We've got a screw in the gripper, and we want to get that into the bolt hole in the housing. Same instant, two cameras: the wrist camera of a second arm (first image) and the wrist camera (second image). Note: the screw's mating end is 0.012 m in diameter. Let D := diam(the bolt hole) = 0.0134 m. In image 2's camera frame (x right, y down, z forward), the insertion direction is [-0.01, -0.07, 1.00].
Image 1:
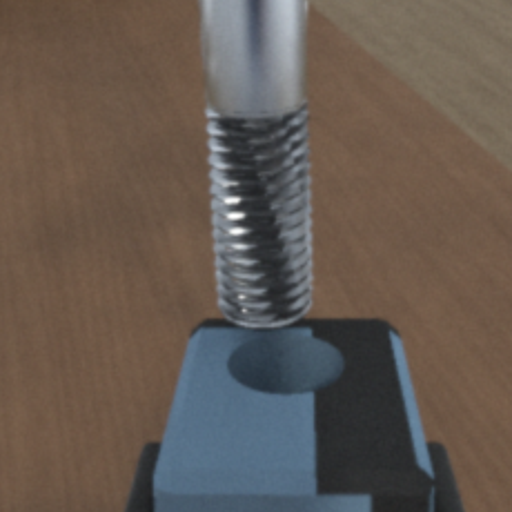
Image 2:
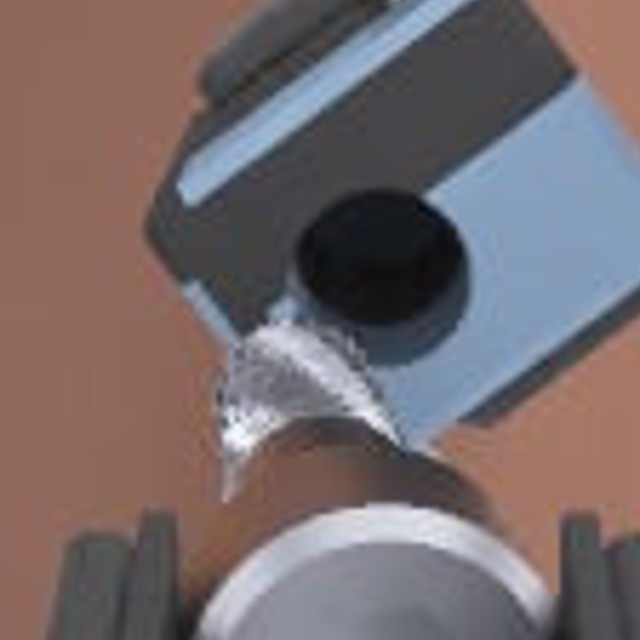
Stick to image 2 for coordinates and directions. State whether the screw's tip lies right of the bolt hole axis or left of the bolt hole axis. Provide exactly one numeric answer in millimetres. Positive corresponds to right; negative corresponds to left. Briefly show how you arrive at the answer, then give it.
Tip at (294, 396), bolt hole at (380, 279)
Gap along the axis ≈ 2.2 mm
Pushed straight in, it lands at (295, 387)
Its miss has a component of 85.6 px left
Scale that way ≈ 13.63 px/mm
Offset = 85.6 / 13.63 = 6.3 mm
So: -6.3
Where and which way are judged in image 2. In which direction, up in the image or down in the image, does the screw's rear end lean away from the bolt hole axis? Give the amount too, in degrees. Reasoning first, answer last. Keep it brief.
Tip at (294, 396)
30 mm back along its center line: (330, 524)
If it were straight, that would be at (280, 546)
The difference has a component of 20.8 px up in the image
At about 16.73 px/mm, that's 20.8 / 16.73 = 1.2 mm
Its rear end leans asin(1.2 / 30) = 2° that way, so its tip points down in the image
So: up, 2°
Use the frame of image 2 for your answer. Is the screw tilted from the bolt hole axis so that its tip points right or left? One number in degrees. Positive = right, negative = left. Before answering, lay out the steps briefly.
Tip at (294, 396)
30 mm back along its center line: (330, 524)
If it were straight, that would be at (280, 546)
The difference has a component of 49.7 px right
At about 17.13 px/mm, that's 49.7 / 17.13 = 2.9 mm
Its rear end leans asin(2.9 / 30) = 6° that way, so its tip points left
So: -6
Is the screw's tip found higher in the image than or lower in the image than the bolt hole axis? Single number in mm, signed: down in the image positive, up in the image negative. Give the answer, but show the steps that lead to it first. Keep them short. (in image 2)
Tip at (294, 396), bolt hole at (380, 279)
Gap along the axis ≈ 2.2 mm
Pushed straight in, it lands at (295, 387)
Its miss has a component of 107.9 px down in the image
Scale that way ≈ 13.41 px/mm
Offset = 107.9 / 13.41 = 8.0 mm
So: 8.0
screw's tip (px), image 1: (265, 306)
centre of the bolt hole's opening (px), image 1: (285, 362)
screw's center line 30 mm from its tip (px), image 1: (255, 75)
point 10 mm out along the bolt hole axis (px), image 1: (285, 282)
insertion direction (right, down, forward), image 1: [0.00, 0.96, 0.29]
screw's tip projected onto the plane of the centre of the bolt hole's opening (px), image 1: (265, 321)
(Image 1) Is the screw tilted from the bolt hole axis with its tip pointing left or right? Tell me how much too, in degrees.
right, 2°
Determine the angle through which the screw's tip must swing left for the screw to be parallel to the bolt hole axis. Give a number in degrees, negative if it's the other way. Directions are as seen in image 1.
2
